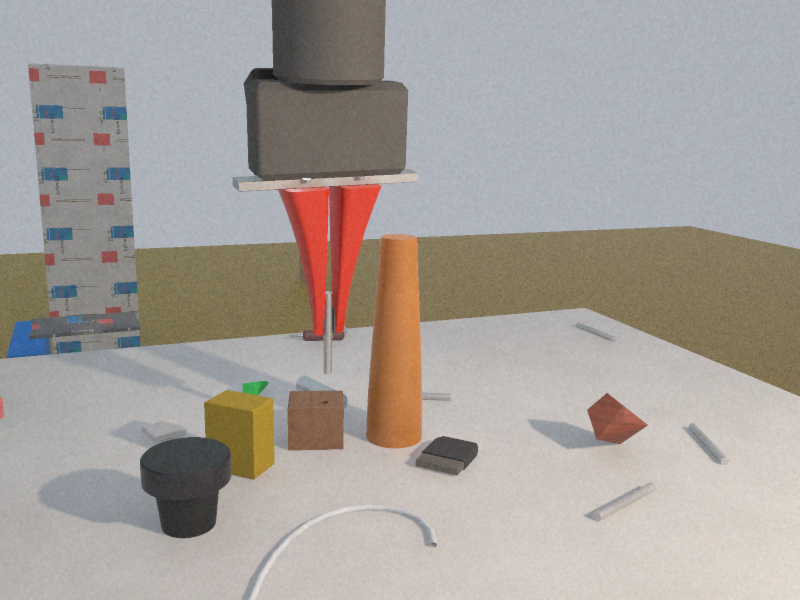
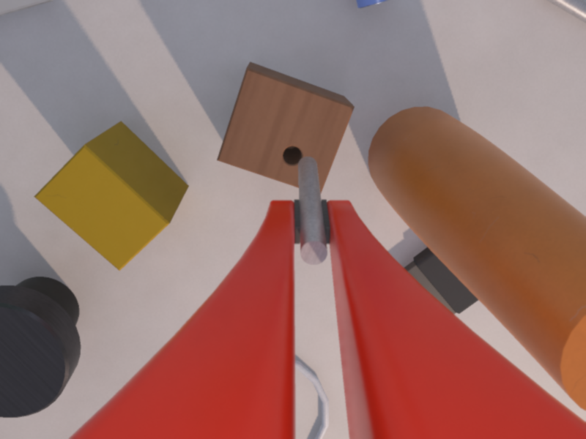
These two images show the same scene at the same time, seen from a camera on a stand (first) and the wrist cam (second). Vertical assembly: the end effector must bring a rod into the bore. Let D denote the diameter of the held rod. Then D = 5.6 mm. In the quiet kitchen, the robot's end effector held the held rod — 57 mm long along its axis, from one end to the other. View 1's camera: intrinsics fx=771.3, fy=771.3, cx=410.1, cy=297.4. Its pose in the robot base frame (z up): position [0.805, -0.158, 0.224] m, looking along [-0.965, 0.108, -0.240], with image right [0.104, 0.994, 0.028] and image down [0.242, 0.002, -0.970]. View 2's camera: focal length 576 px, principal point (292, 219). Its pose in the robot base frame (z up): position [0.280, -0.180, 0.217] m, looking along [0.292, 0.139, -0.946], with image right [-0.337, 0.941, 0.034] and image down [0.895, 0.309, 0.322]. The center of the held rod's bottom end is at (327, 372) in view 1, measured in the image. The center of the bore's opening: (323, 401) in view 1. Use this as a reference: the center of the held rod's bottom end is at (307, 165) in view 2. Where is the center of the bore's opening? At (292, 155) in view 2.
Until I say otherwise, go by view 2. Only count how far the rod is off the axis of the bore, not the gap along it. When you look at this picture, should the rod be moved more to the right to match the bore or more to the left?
left

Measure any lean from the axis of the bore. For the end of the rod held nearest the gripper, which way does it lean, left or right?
left

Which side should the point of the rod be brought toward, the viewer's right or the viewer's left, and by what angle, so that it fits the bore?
The viewer's left, 2°

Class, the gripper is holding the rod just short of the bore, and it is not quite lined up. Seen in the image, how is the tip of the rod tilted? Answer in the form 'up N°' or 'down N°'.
up 5°

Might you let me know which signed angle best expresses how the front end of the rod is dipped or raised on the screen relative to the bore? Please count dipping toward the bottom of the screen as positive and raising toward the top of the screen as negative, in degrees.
-5°

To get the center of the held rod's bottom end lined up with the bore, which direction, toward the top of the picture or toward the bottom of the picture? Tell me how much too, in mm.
1.4 mm down
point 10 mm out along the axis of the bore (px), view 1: (323, 387)
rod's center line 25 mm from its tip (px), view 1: (327, 337)
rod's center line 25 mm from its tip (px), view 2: (309, 196)
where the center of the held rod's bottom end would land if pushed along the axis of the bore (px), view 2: (304, 151)
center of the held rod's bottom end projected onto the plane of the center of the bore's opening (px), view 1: (327, 400)
